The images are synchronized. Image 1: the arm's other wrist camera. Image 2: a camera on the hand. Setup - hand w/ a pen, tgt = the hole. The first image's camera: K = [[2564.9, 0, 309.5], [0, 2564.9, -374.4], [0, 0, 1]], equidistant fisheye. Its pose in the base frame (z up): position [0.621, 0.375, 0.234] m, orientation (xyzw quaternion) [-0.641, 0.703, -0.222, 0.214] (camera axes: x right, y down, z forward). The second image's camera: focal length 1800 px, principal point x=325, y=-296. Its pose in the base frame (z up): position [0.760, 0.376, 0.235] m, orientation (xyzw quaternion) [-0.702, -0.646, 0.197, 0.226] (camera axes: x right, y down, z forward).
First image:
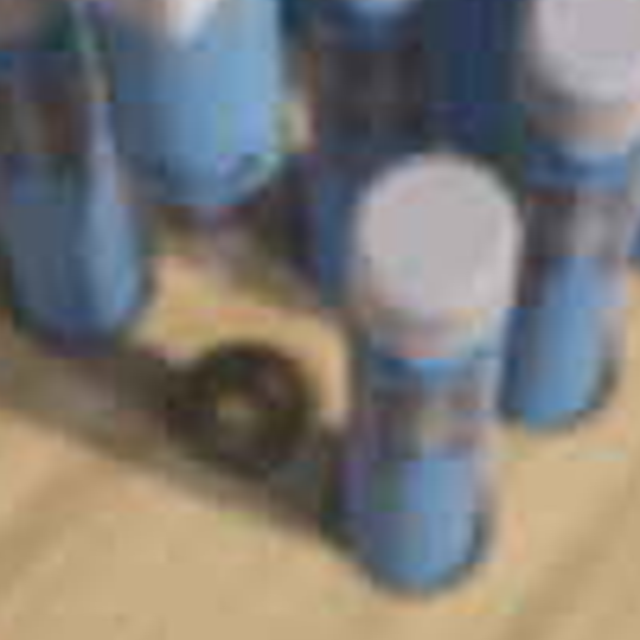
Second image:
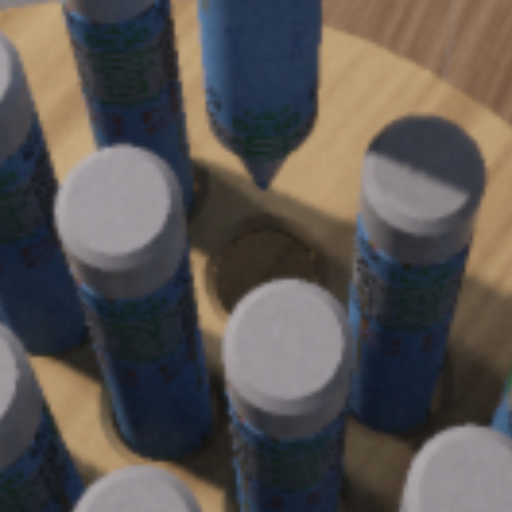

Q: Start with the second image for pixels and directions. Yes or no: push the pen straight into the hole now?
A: Yes. It's lined up and straight, so guide it straight in.
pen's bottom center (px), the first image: x=223, y=272
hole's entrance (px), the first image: x=240, y=396
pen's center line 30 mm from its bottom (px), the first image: x=199, y=108
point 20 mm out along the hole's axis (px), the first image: x=230, y=315
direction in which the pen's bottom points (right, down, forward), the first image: [0.02, 0.58, 0.81]
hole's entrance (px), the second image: x=266, y=275
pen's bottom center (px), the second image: x=263, y=186
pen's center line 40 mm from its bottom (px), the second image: x=260, y=19
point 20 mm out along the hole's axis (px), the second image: x=264, y=218
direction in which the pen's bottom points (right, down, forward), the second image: [-0.02, 0.58, 0.82]
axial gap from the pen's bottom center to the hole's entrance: 30 mm
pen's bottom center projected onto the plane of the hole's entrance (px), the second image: x=266, y=274
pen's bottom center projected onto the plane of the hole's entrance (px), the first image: x=239, y=396
